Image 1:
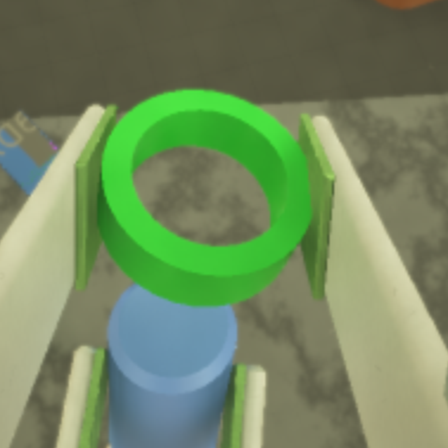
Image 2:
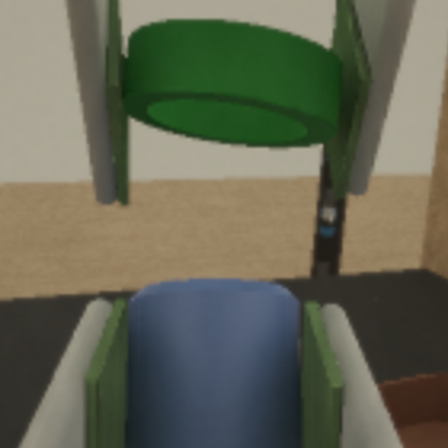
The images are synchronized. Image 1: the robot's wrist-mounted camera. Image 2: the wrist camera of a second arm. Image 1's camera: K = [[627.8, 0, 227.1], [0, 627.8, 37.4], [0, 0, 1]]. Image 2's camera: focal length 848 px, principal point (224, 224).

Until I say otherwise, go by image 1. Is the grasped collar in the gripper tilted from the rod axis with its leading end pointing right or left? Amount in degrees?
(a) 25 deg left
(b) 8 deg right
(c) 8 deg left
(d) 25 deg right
c
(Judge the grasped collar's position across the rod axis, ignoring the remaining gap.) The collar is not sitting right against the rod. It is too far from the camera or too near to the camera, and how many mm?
Too far from the camera, by 4.5 mm.
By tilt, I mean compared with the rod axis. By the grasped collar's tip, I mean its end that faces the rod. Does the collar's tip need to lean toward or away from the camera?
It needs to lean toward the camera.
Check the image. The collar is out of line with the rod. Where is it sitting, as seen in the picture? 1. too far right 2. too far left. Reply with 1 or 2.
1
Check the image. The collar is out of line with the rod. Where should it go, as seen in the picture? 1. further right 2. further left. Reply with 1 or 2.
2
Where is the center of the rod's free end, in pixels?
(173, 322)
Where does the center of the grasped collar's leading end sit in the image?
(198, 207)
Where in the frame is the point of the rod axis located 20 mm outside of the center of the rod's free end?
(179, 253)
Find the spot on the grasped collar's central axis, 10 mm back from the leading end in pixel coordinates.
(211, 172)
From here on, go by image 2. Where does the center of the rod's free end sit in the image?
(213, 290)
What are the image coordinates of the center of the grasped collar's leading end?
(227, 122)
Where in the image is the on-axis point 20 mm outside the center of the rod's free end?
(212, 153)
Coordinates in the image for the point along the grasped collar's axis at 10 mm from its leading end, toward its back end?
(235, 59)
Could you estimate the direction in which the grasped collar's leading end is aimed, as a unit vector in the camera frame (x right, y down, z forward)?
[-0.13, 0.99, -0.11]
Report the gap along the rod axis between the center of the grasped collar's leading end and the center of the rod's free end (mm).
26.4 mm
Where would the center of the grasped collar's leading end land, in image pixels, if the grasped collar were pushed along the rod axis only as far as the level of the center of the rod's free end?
(228, 295)
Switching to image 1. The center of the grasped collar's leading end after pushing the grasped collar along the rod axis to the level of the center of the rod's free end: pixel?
(188, 300)
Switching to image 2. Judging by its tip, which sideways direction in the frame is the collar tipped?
Left
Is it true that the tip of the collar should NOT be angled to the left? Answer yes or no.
yes
